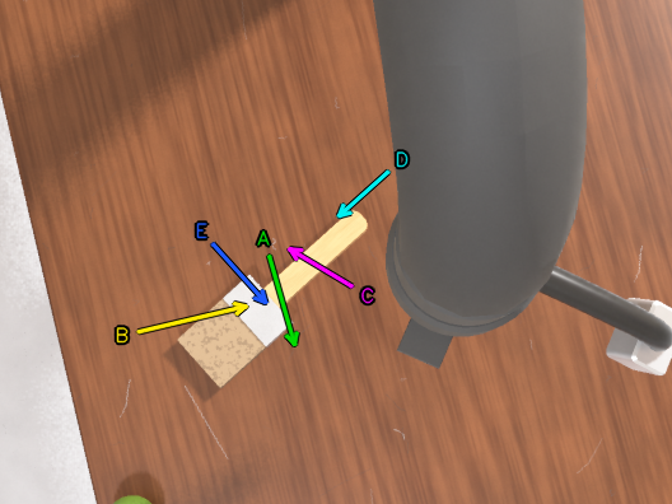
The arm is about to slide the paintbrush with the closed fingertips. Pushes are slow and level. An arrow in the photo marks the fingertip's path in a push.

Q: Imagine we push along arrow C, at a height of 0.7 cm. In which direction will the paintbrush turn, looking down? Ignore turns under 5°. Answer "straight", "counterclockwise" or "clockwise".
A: counterclockwise
